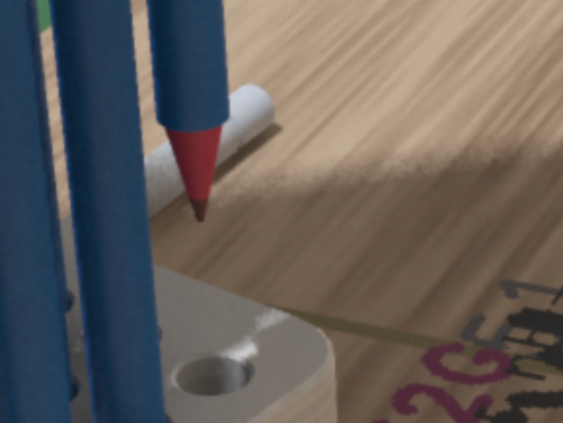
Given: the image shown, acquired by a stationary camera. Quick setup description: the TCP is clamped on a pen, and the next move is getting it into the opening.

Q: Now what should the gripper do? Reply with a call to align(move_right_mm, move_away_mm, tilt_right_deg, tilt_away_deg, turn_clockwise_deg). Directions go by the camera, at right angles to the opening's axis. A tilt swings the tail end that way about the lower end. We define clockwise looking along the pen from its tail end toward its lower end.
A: align(0.2, -0.1, 0, 0, 0)
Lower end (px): [200, 220]
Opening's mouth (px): [213, 373]
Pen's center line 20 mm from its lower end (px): [188, 48]
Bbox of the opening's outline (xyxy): [175, 353, 250, 393]
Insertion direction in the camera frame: [-0.01, 0.86, 0.51]
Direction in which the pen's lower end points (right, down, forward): [-0.01, 0.86, 0.51]
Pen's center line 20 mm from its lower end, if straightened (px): [188, 48]
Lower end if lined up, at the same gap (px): [202, 220]
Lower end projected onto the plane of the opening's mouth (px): [211, 373]
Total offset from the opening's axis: 0 mm
